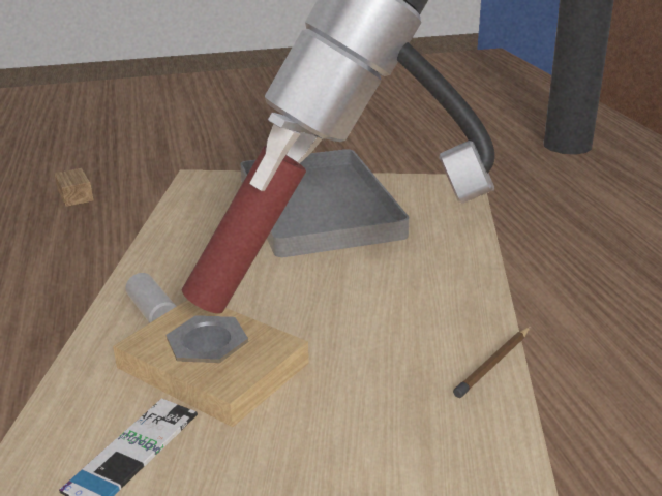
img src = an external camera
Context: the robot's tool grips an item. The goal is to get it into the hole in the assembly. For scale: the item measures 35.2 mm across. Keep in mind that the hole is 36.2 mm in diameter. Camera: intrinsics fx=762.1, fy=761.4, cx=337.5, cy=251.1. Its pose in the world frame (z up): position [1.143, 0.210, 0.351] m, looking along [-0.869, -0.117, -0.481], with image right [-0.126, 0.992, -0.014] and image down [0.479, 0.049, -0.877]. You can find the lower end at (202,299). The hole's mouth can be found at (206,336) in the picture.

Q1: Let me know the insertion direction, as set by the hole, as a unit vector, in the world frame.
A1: [0.00, 0.00, -1.00]

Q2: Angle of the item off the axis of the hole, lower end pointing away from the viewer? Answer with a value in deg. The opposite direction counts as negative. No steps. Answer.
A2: -7

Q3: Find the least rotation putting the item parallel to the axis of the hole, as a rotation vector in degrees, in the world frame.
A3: [30, 18, 0]

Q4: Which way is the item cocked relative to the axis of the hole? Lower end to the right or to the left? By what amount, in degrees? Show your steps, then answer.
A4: Lower end at (202,299)
50 mm back along its center line: (235,243)
If it were straight, that would be at (196,240)
The difference has a component of 39.2 px to the right
At about 1.4 px/mm, that's 39.2 / 1.4 = 28.0 mm
Its top leans asin(28.0 / 50) = 34° that way, so its lower end points to the left
Answer: 34° left

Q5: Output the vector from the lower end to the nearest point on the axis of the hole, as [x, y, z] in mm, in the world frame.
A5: [0.4, -0.1, 0.0]

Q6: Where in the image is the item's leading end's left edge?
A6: (181,290)

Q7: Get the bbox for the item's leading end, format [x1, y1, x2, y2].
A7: [181, 286, 223, 313]

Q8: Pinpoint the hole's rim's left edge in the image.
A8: (183,339)

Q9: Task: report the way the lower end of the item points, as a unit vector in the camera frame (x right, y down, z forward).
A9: [-0.51, 0.83, 0.20]

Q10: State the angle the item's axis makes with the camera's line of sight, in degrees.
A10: 70

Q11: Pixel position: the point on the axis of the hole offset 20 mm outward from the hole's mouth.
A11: (204,314)

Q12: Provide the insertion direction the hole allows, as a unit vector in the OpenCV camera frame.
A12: [0.01, 0.88, 0.48]

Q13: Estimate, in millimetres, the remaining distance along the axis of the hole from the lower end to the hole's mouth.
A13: 32.8 mm

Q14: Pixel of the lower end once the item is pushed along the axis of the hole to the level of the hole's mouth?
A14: (207,336)
